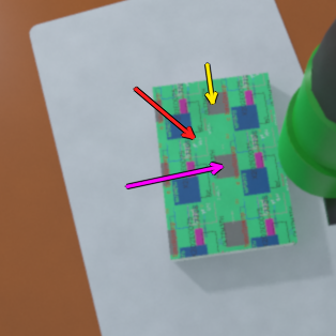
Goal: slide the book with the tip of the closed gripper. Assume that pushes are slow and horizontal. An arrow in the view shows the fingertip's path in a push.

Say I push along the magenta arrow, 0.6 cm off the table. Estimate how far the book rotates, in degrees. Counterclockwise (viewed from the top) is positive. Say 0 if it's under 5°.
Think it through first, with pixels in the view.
The push goes from [127, 186] to [220, 166].
In the view, it goes mostly right.
The center of mass is at [222, 164].
The push's line passes through the center of mass.
Pushing right, through the center of mass, slides it with almost no turn.
Answer: 0
